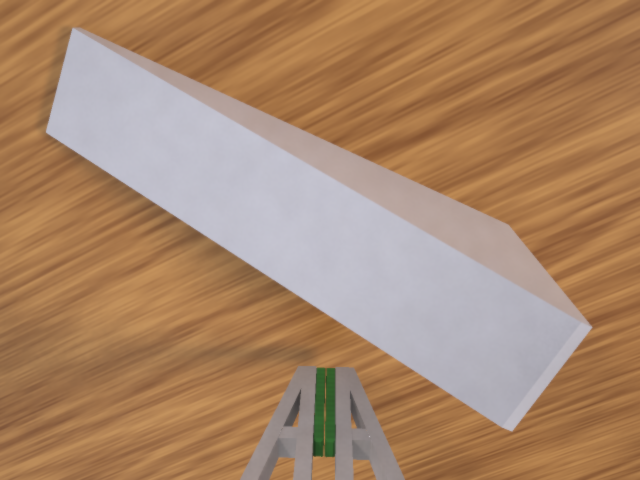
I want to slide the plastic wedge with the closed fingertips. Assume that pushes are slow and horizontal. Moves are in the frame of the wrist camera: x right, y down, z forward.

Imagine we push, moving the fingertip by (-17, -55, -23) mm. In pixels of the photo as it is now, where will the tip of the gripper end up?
(239, 120)

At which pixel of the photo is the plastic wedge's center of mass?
(346, 228)

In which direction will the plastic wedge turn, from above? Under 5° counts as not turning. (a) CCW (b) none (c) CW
c

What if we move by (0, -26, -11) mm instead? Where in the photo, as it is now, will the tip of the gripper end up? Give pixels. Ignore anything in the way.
(326, 267)
